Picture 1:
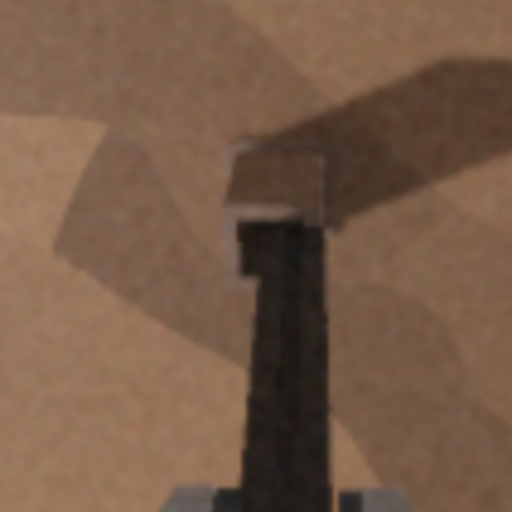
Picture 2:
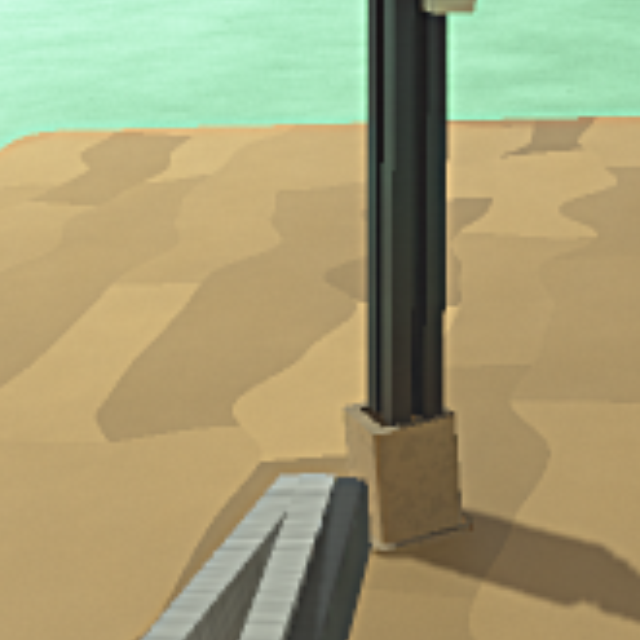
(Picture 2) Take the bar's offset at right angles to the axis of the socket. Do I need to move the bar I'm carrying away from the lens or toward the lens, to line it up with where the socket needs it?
I need to move it away from the lens.
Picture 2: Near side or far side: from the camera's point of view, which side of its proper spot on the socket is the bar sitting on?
Near side
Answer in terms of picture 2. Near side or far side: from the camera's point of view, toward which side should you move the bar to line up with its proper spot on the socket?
Far side
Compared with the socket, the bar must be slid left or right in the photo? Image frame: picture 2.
Left
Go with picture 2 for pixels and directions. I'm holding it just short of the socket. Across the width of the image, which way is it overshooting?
To the right.
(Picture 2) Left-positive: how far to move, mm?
1.2 mm
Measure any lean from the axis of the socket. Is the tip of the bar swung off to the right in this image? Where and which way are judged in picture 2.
No.
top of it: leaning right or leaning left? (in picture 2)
right
